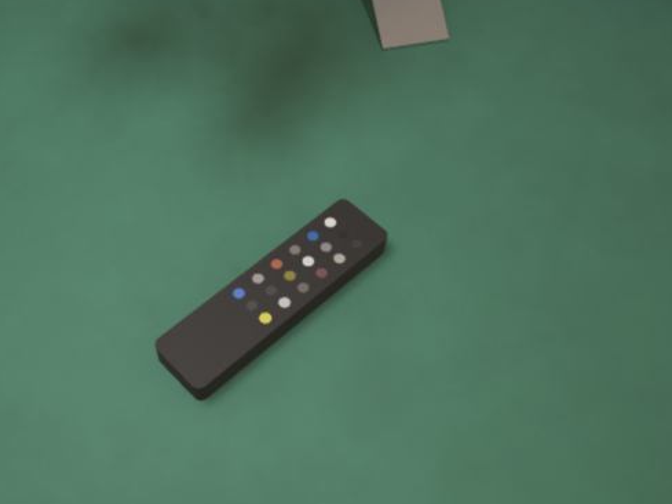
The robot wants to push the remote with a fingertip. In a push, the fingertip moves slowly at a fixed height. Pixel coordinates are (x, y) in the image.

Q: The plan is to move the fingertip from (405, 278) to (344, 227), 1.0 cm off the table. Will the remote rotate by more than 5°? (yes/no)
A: yes
